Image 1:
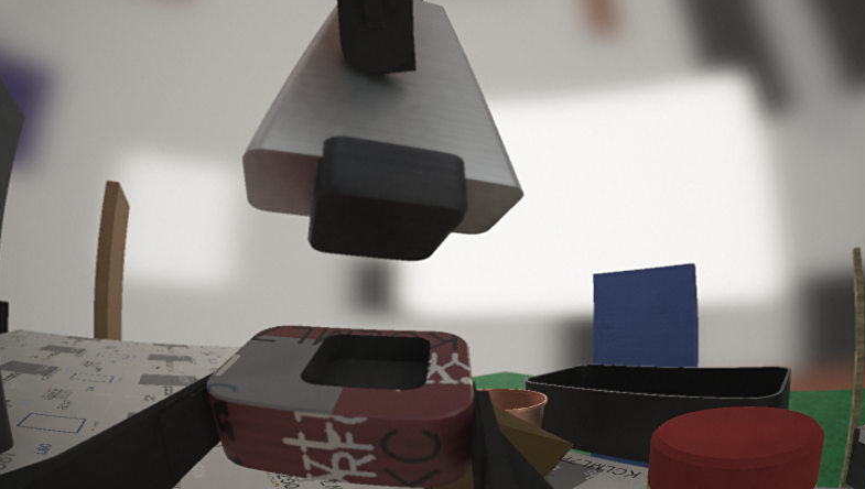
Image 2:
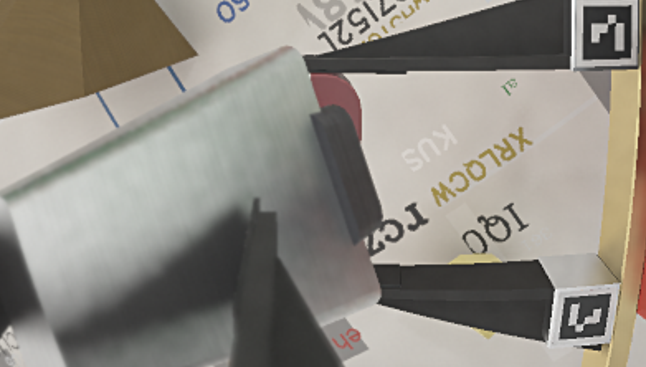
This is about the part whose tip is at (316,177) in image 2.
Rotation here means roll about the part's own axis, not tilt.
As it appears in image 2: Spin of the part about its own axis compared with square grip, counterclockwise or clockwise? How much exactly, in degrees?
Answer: counterclockwise, 22°
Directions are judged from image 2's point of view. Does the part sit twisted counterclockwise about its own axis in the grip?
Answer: yes
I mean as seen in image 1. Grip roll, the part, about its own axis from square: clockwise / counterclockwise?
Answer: clockwise
